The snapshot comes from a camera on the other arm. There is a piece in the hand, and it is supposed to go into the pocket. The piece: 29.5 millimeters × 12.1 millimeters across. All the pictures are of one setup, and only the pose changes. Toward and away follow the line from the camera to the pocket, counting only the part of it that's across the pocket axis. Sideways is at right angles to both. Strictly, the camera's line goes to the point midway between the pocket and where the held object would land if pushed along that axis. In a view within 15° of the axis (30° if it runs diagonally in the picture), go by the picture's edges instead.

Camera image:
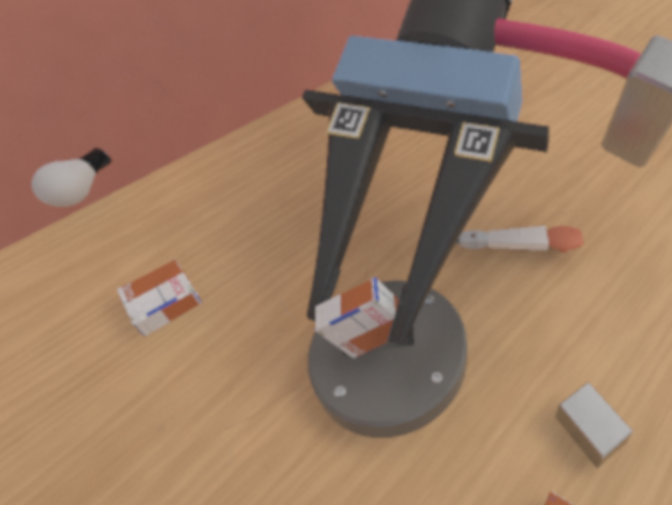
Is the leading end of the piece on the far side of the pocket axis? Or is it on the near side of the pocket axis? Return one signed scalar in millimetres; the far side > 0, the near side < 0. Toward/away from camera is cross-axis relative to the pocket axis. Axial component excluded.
-5.2
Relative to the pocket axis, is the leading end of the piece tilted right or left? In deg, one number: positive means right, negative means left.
23
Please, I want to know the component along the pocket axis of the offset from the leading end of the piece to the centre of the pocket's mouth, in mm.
9.0

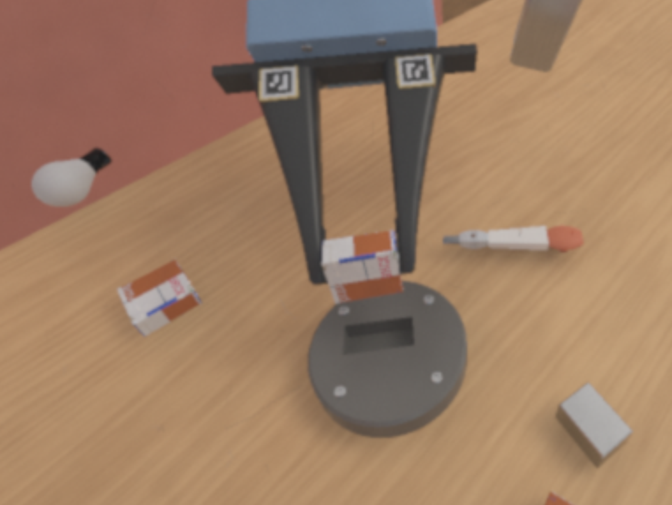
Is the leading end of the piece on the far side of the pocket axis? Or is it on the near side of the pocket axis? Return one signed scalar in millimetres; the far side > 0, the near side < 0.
9.0
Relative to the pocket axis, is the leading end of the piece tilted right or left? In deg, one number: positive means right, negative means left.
0
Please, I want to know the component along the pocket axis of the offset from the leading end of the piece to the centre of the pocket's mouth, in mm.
25.8

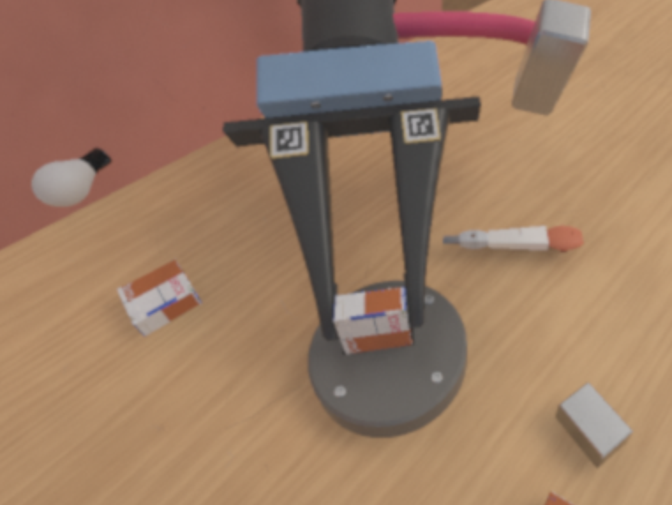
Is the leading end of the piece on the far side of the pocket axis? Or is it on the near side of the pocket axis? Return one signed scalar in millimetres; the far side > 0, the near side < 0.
-3.4
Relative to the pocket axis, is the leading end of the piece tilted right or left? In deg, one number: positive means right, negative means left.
0
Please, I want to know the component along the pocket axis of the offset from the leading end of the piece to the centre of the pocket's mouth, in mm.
3.1

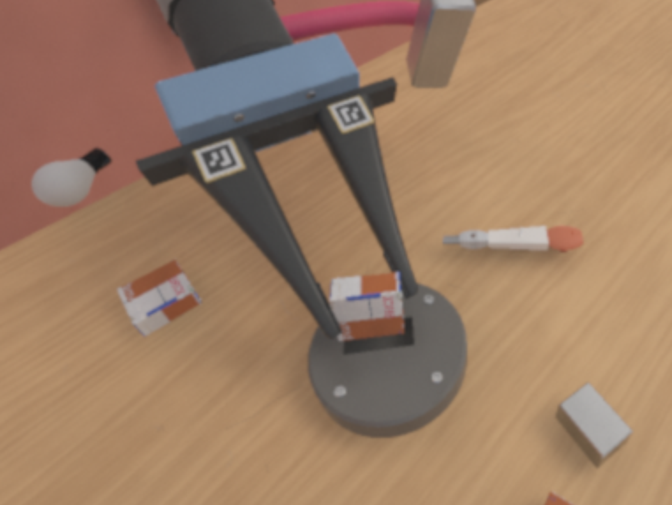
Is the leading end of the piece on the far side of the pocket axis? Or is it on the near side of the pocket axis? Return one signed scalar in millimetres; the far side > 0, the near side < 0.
2.6
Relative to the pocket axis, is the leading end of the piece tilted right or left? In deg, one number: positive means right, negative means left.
-4
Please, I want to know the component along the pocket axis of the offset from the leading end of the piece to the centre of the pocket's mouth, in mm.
4.5

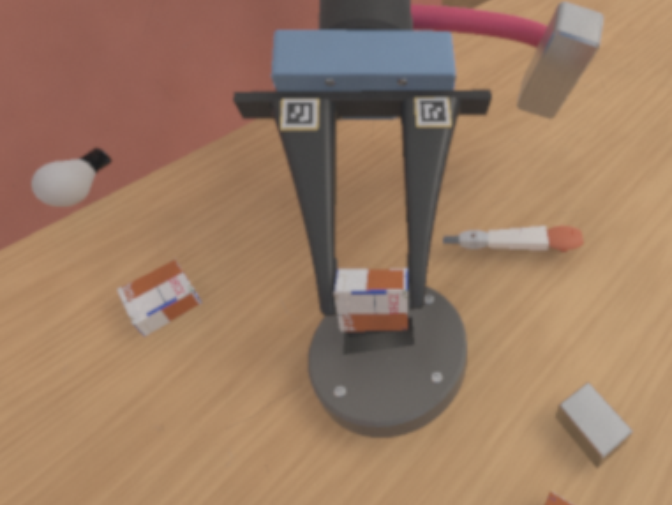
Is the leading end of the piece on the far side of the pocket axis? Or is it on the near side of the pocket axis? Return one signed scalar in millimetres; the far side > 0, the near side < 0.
1.1
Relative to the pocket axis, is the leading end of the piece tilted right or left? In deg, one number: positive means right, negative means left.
-6
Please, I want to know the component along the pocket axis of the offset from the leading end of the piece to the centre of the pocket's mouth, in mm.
11.7

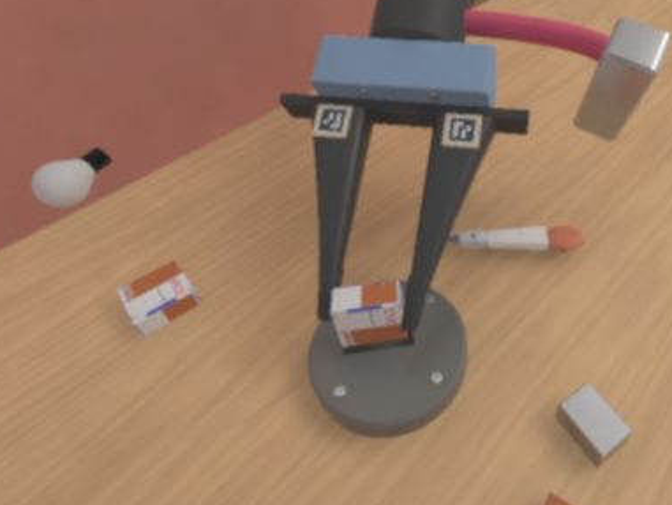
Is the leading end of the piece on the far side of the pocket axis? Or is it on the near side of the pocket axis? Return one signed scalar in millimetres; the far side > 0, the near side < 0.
0.6
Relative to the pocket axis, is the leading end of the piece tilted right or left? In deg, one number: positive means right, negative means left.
0
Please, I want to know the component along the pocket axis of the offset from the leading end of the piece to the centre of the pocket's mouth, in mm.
3.0

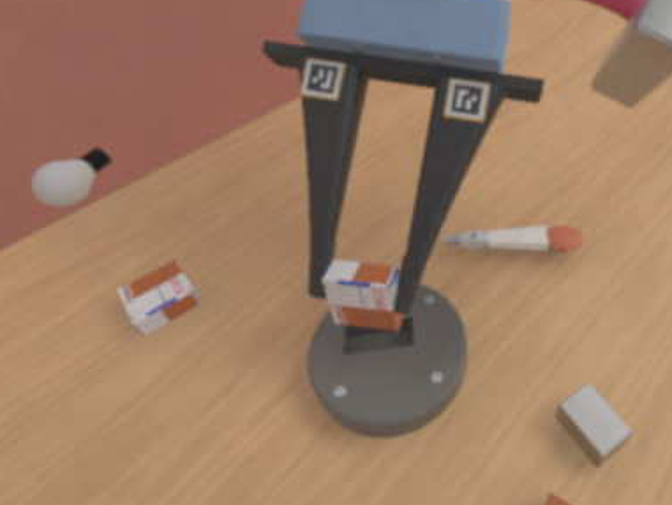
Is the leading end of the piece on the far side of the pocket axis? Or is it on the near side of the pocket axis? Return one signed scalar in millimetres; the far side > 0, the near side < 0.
1.9
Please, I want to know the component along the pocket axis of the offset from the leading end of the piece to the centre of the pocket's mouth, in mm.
13.2

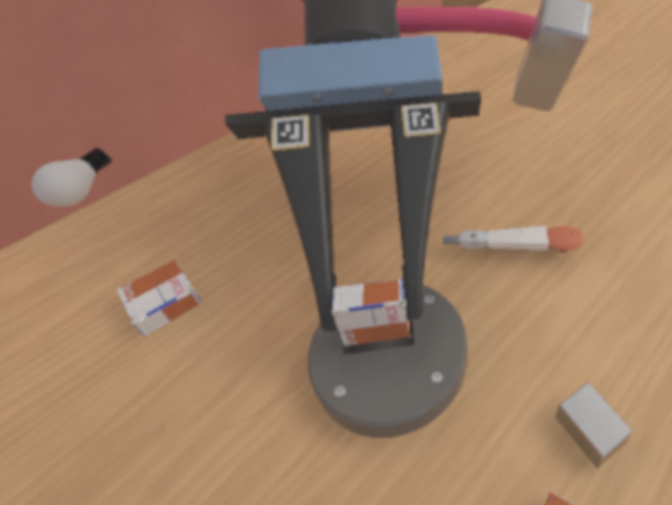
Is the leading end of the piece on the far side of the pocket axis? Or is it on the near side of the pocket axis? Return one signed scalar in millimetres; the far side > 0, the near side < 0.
0.0
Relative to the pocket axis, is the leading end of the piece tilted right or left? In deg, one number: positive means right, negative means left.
0
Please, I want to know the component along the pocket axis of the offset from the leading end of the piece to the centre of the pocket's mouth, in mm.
4.6
